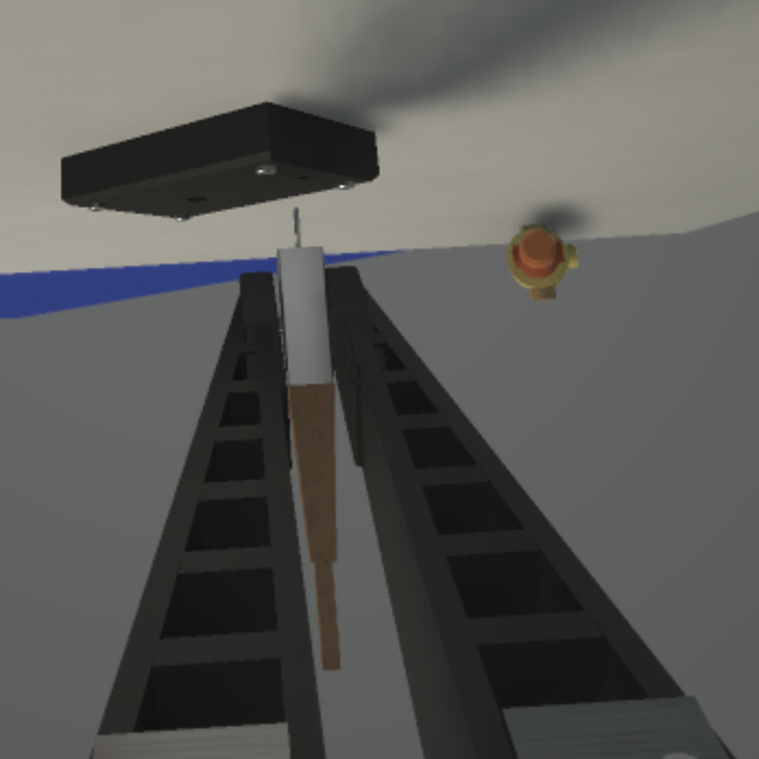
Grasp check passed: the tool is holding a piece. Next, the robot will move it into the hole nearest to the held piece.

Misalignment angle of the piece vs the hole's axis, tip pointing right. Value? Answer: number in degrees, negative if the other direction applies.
0
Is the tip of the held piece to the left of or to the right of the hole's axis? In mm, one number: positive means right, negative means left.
-1.8
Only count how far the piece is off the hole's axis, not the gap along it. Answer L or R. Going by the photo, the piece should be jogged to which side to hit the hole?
R
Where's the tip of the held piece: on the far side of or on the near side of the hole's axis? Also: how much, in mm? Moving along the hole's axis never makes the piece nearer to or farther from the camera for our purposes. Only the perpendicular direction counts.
Unclear from this view: probably between 7.0 mm to the near side and 4.0 mm to the far side. A closer look or another angle would help.
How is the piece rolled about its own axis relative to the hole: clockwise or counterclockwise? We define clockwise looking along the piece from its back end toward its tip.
clockwise
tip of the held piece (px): x=295, y=208
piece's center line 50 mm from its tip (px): x=316, y=475
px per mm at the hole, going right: 4.8
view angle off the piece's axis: 81°
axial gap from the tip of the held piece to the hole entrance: 6.9 mm
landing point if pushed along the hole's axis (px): x=293, y=175
